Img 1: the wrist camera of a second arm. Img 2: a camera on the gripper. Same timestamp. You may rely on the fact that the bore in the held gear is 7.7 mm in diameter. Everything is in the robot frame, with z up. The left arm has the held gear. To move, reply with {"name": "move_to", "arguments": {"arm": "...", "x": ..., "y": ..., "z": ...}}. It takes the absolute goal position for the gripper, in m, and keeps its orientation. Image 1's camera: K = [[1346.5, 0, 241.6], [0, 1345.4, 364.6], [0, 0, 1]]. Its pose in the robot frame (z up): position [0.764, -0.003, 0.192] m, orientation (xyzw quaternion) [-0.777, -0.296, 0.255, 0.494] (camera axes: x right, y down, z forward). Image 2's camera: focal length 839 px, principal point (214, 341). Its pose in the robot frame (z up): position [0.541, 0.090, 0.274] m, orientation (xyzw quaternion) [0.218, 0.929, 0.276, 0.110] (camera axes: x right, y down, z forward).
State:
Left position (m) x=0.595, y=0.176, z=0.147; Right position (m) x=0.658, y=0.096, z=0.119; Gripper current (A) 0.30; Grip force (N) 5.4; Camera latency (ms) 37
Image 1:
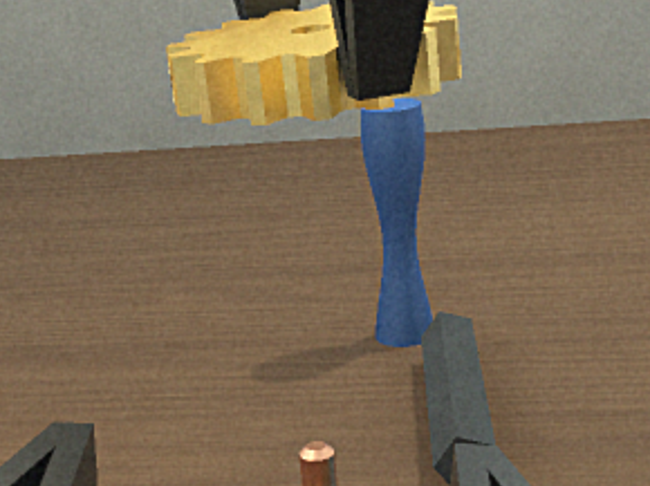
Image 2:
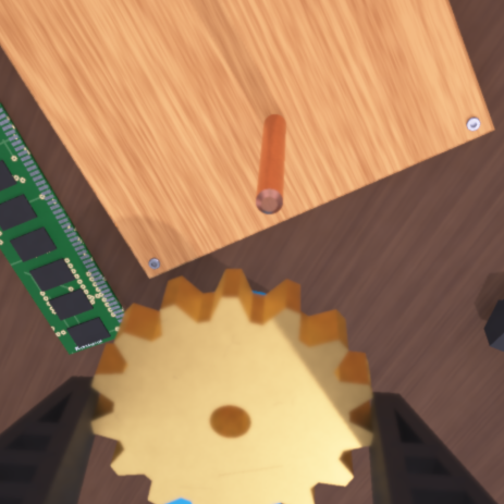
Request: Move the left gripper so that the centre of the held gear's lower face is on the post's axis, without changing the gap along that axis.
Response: {"name": "move_to", "arguments": {"arm": "left", "x": 0.589, "y": 0.174, "z": 0.147}}

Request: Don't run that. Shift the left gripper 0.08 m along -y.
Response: {"name": "move_to", "arguments": {"arm": "left", "x": 0.595, "y": 0.096, "z": 0.147}}
